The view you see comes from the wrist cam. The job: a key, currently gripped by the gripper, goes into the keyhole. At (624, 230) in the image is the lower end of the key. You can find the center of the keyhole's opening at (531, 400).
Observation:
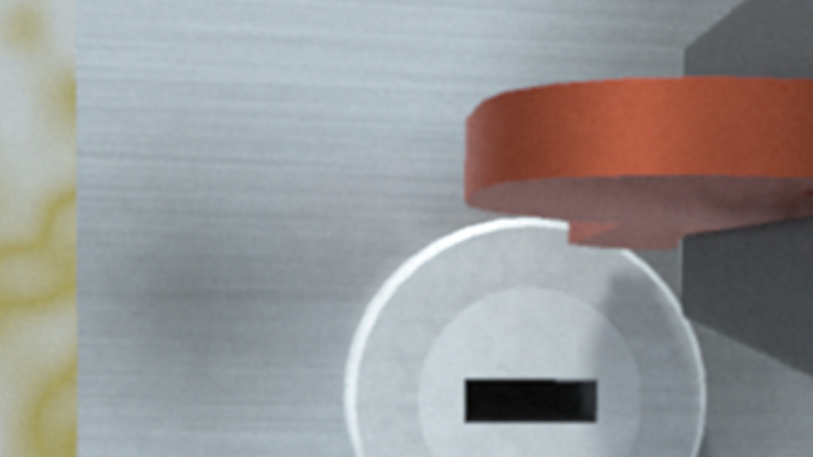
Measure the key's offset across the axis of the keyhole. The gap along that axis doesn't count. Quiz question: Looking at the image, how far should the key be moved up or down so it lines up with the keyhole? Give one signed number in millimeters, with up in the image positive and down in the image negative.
-10.4 mm
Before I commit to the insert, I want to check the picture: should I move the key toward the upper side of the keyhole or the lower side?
Move it toward the lower side in the picture.
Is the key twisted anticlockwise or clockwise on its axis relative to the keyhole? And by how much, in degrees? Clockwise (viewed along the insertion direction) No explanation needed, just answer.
1° clockwise
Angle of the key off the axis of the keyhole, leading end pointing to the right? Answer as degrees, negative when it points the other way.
1
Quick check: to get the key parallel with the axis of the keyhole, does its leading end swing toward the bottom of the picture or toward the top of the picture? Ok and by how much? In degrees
1° up
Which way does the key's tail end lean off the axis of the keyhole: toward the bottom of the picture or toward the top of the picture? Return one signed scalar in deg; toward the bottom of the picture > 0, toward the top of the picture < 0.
-1
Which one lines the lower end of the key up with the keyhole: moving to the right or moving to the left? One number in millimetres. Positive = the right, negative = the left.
-5.5
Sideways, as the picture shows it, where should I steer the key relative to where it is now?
Further left
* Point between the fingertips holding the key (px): (729, 195)
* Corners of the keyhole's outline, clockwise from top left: (464, 377), (597, 379), (597, 424), (463, 423)
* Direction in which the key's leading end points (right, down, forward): [-0.20, -0.06, 0.98]
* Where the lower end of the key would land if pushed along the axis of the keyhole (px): (618, 231)
